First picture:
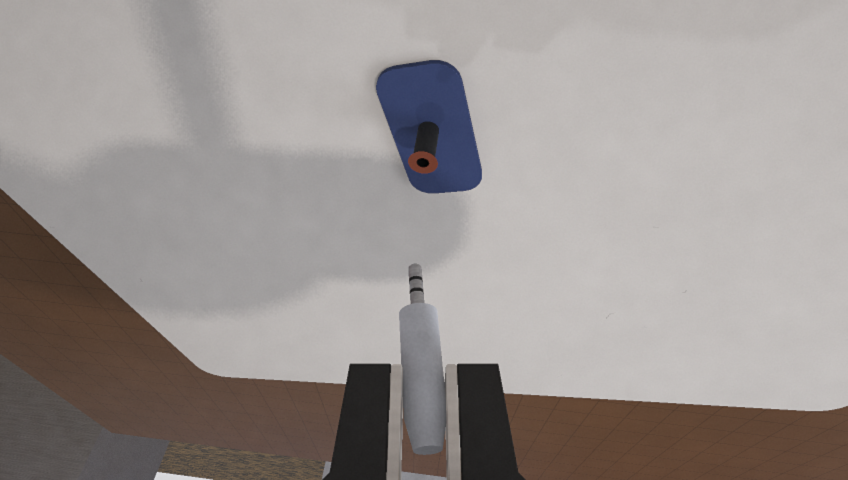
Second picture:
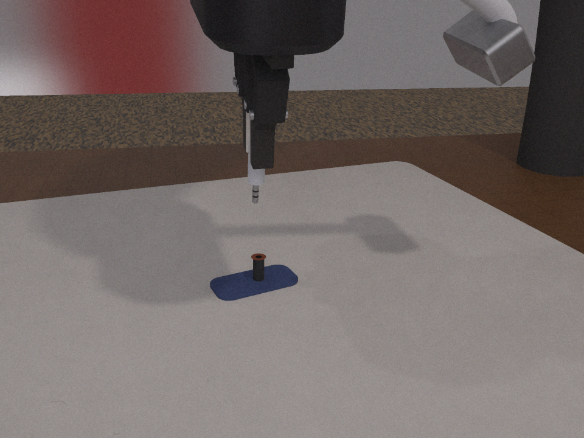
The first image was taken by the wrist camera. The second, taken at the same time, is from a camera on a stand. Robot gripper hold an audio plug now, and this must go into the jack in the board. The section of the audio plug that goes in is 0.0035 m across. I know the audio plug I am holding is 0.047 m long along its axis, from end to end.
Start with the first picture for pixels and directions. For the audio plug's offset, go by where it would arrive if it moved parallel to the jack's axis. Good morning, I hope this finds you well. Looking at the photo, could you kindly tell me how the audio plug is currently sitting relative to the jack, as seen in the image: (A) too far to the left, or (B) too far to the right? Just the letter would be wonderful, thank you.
B

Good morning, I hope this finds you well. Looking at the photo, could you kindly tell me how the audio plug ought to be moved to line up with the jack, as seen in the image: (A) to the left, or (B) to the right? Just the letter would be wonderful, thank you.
A

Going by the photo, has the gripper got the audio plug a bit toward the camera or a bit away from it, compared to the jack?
A bit away from the camera, 2.1 mm.

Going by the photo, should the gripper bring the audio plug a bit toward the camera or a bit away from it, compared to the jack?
A bit toward the camera, 2.1 mm.

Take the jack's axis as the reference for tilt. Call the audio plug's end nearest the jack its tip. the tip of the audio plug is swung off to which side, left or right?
left
